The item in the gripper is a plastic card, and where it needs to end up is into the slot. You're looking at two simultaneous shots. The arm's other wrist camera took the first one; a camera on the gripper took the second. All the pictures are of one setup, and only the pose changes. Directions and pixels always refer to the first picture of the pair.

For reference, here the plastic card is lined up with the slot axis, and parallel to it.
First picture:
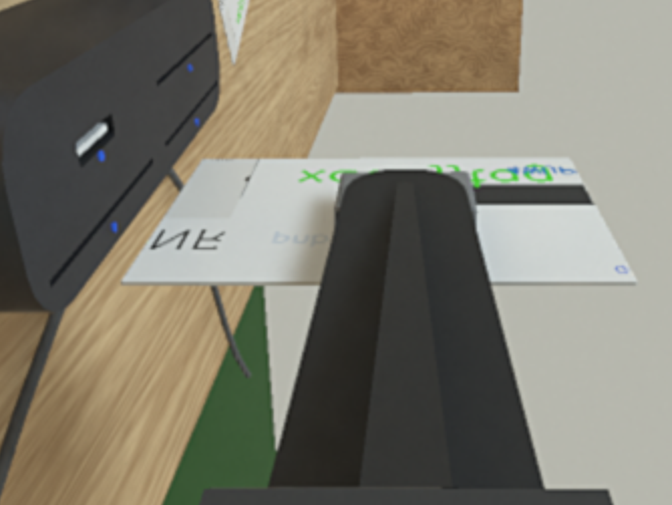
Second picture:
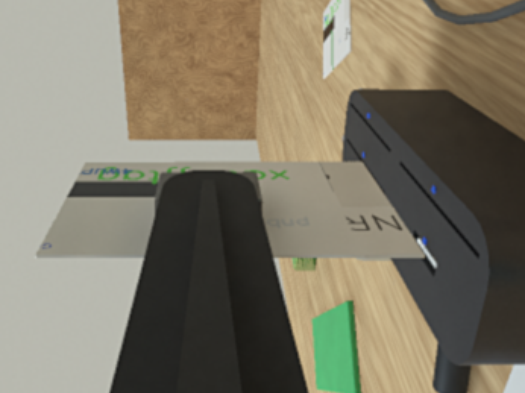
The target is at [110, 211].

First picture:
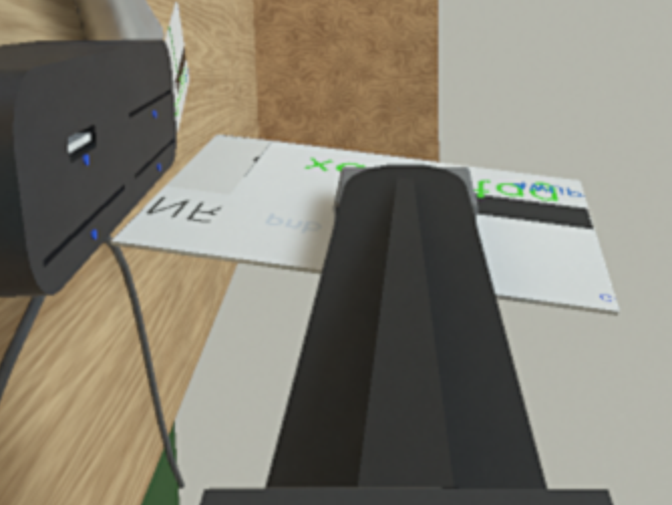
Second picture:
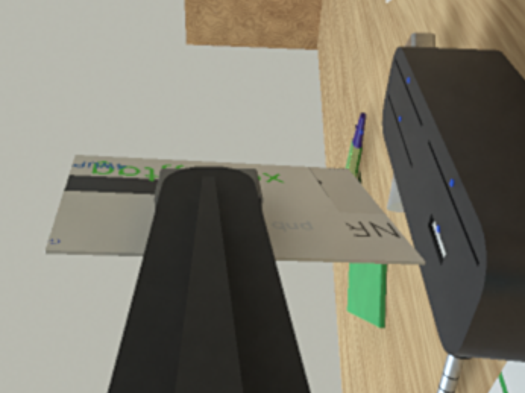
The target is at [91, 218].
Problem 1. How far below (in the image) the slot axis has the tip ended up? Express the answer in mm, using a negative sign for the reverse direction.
-7.2
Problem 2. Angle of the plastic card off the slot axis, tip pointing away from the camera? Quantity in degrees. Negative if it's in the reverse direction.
10
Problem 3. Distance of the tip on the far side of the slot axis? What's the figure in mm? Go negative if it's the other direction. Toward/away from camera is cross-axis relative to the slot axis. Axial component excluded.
-1.1
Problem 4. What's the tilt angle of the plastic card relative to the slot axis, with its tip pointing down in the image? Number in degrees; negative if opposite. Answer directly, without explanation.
-9
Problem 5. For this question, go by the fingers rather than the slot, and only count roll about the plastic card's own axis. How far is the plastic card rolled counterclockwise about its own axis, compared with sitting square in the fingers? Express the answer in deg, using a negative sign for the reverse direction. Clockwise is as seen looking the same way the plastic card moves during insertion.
-1
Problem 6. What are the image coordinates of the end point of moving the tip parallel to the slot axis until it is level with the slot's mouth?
[88, 183]

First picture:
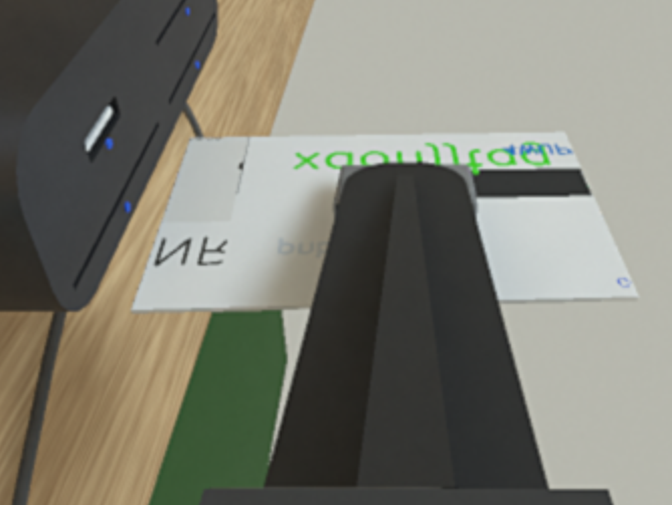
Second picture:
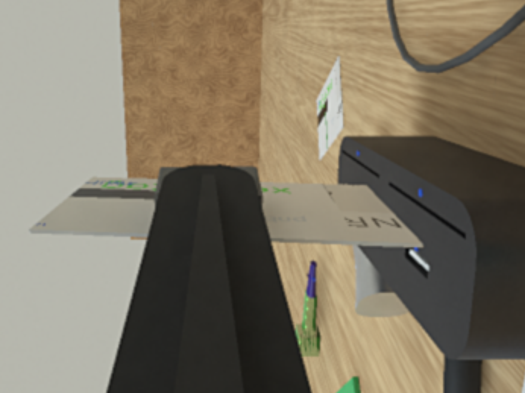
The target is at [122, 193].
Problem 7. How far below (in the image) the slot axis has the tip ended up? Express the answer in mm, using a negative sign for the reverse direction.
3.8
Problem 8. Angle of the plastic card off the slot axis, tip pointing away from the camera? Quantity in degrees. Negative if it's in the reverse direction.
-3
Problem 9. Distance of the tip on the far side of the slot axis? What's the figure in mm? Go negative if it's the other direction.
-4.8
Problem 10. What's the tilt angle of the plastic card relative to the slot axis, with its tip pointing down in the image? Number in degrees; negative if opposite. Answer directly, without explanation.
1
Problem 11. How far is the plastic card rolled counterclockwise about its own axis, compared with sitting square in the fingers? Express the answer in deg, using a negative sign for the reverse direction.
11
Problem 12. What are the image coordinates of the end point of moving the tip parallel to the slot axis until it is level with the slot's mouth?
[112, 212]

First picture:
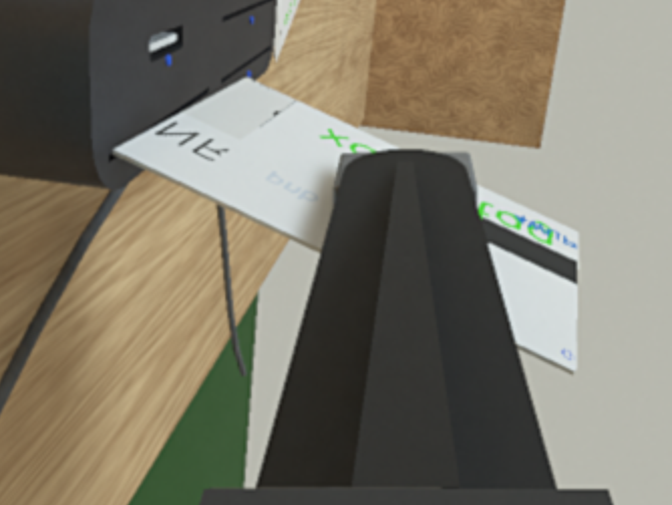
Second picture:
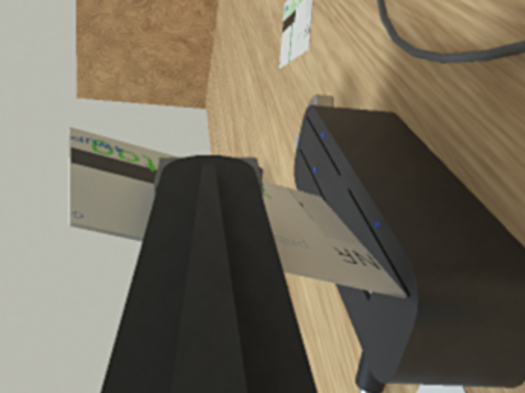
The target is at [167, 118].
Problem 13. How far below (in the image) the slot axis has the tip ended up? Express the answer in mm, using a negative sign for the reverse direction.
-2.6
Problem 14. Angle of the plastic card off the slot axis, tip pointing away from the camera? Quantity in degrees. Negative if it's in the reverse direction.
3
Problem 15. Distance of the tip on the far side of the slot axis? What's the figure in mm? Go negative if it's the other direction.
-0.3
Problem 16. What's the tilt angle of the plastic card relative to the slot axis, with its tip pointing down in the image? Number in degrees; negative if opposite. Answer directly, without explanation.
-18
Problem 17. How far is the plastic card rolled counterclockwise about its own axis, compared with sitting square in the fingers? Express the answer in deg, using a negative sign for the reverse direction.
-3
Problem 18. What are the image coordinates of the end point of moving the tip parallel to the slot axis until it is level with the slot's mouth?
[168, 106]

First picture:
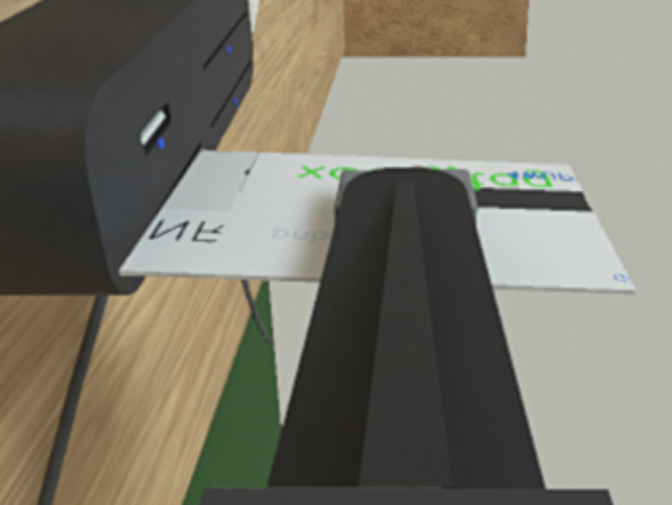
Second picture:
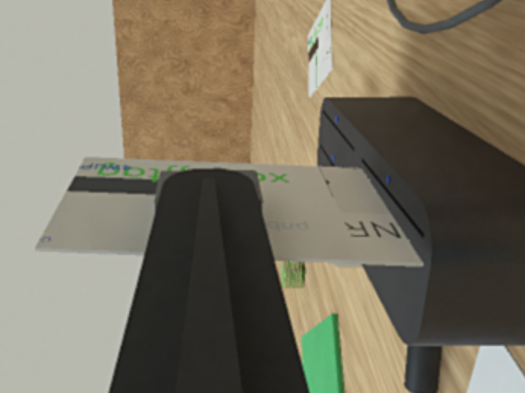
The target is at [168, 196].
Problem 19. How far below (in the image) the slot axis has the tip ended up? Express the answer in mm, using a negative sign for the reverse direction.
1.1
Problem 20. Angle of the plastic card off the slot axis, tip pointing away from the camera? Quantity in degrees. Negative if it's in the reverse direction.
-1
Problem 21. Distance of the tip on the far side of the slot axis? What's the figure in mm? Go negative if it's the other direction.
-7.0
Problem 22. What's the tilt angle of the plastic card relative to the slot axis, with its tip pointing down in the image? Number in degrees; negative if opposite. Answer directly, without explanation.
-2
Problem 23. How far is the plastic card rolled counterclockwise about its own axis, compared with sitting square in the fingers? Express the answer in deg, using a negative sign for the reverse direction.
0
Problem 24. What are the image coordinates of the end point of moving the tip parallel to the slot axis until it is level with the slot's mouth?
[157, 202]

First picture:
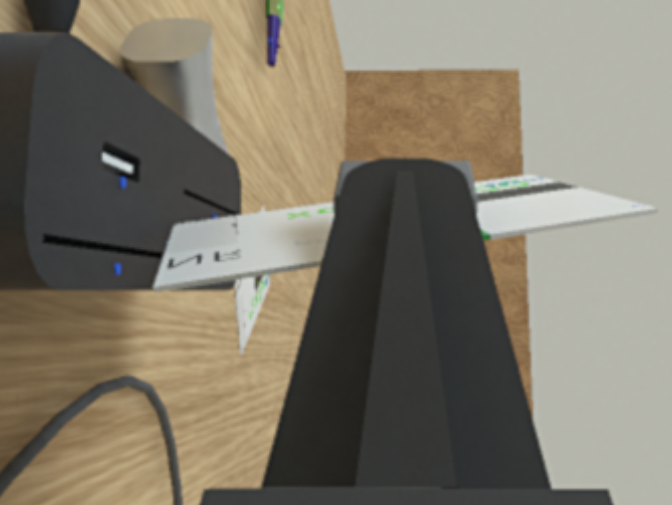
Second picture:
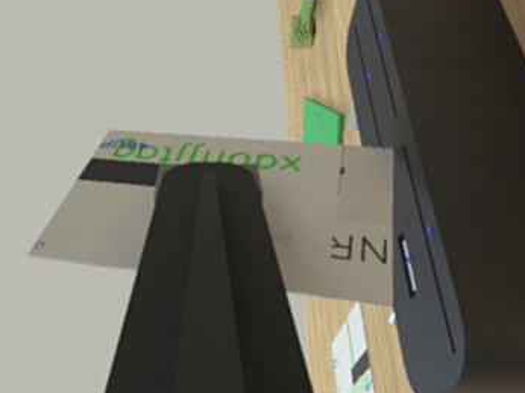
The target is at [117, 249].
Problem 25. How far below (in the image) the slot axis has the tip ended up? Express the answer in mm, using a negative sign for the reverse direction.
0.5
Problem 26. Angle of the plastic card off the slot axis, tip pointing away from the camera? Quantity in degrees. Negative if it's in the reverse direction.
-13
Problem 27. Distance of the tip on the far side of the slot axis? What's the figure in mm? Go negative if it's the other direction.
5.6
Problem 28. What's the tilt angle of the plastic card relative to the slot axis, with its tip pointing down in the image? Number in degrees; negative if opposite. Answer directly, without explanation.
9
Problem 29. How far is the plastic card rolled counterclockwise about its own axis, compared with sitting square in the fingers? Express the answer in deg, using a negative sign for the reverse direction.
-16
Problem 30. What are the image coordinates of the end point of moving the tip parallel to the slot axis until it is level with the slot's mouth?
[129, 252]
